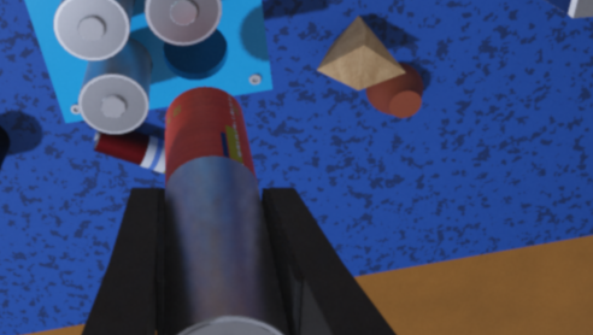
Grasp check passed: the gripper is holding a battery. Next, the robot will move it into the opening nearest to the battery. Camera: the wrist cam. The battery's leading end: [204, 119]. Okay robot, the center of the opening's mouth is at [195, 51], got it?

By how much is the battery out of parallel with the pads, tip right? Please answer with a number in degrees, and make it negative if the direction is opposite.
0
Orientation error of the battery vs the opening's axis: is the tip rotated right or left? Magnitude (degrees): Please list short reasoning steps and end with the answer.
Tip at [204, 119]
50 mm back along its center line: [218, 264]
If it were straight, that would be at [218, 263]
The difference has a component of 0.1 px right
At about 5.2 px/mm, that's 0.1 / 5.2 = 0.0 mm
Its tail end leans asin(0.0 / 50) = 0° that way
Answer: 0°
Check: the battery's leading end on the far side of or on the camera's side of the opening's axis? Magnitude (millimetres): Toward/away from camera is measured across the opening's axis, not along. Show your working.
Tip at [204, 119], opening at [195, 51]
Gap along the axis ≈ 38.6 mm
Pushed straight in, it lands at [197, 54]
Its miss has a component of 2.4 px away from the camera
Scale that way ≈ 2.68 px/mm
Offset = 2.4 / 2.68 = 0.9 mm
Answer: 0.9 mm to the far side
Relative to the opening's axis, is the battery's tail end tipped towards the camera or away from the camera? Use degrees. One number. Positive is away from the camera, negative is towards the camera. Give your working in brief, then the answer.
If it were straight, the battery would be seen about 34° from end-on
It's seen about 34° from end-on
Its tail end leans 34 - 34 = 0°
Answer: 0
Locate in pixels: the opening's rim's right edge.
[228, 48]
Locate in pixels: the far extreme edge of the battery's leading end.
[207, 150]
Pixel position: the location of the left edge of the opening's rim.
[163, 55]
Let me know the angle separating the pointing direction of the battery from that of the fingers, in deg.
15
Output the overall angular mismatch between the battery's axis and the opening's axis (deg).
0
